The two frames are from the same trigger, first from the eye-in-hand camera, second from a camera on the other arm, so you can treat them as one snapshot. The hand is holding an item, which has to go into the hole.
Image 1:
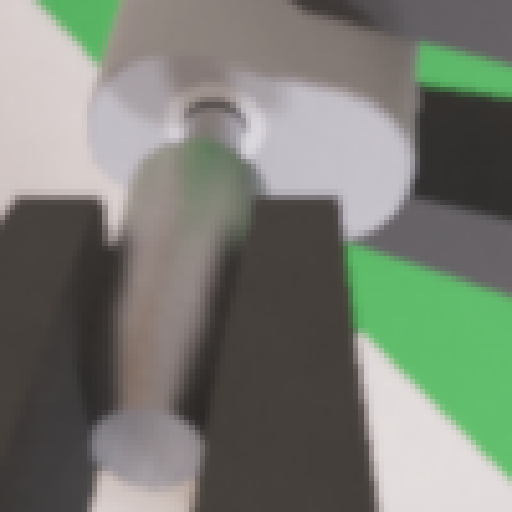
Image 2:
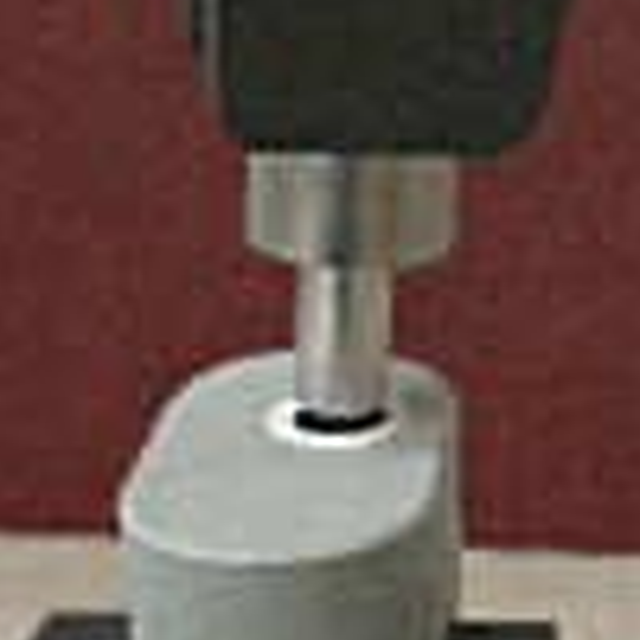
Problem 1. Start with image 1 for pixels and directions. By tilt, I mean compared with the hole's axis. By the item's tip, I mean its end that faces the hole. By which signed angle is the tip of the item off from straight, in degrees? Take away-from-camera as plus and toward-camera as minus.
+5°
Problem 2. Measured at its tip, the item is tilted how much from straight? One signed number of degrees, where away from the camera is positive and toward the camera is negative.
+5°
